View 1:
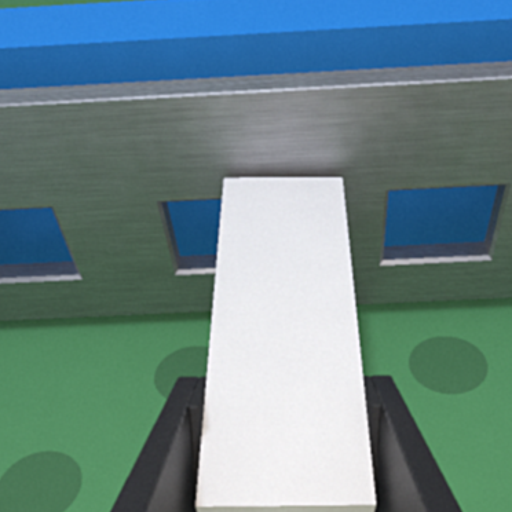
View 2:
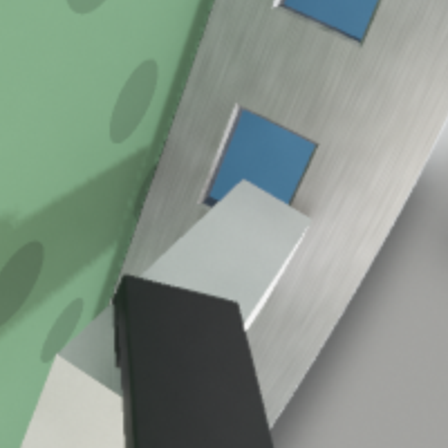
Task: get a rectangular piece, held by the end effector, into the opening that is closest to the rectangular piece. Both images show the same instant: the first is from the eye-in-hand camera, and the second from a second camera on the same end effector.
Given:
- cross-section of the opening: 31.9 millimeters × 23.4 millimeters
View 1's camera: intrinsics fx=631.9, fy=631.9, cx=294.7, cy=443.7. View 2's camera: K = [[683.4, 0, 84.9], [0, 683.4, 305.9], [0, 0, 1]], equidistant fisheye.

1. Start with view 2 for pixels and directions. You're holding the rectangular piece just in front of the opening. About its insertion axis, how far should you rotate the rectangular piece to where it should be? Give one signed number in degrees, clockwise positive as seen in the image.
-3°
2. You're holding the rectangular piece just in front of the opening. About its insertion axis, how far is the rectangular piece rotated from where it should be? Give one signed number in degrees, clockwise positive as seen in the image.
+3°
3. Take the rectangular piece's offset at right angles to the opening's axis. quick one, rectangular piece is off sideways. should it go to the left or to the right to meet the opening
to the left
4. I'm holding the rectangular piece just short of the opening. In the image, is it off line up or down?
down
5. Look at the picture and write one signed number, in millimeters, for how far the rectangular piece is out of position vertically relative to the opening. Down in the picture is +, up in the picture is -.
+19.2 mm
